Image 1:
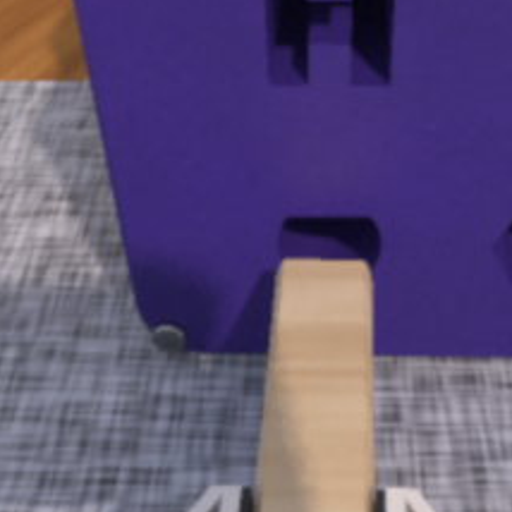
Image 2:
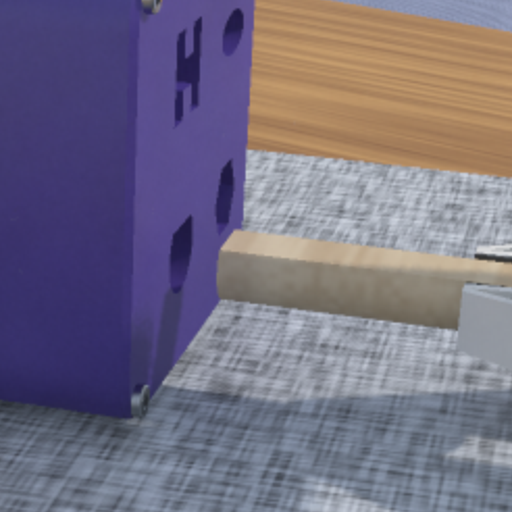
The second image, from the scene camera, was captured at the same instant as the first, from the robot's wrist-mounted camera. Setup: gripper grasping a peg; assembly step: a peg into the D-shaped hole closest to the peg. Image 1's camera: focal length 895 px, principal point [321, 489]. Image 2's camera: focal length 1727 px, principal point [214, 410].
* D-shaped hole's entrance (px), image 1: [329, 245]
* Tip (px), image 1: [324, 283]
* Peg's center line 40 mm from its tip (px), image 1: [315, 477]
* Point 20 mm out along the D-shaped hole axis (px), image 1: [326, 325]
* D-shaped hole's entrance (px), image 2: [181, 250]
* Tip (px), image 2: [226, 260]
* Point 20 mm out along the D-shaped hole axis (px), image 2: [284, 263]
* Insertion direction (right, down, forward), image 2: [-0.97, -0.14, 0.21]
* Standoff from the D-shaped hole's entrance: 9.0 mm
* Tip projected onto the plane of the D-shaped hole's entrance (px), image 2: [180, 254]
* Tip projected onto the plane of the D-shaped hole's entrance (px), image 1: [325, 248]
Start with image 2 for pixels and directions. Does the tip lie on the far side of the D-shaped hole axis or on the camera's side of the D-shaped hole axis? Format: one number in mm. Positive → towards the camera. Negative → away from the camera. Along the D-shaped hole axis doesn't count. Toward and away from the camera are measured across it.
0.3
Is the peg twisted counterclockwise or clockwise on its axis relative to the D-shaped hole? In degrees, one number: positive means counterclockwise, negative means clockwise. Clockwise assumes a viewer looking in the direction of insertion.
0.0
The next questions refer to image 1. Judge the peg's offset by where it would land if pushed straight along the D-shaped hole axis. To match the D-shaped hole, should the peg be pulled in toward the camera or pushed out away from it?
Pulled in
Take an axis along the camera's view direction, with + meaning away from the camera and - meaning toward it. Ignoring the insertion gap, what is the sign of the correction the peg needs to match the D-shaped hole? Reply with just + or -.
-
